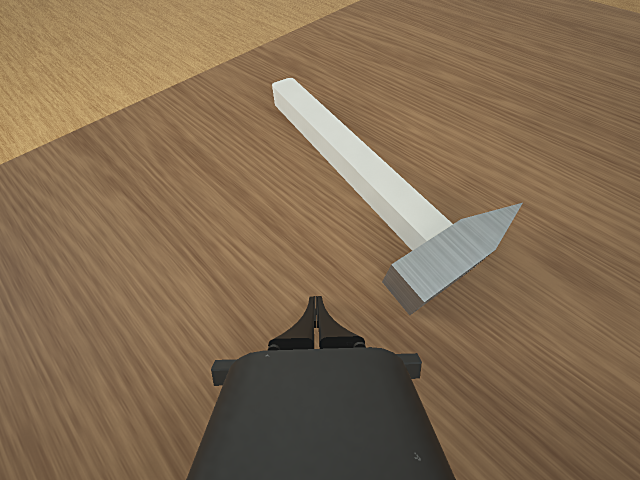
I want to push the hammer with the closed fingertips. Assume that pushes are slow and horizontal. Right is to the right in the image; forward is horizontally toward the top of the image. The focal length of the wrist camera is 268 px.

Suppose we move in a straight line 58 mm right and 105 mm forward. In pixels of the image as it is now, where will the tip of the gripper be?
(387, 175)

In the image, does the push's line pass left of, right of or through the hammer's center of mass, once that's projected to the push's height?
Left of it

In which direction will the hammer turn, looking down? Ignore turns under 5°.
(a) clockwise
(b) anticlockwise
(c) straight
a
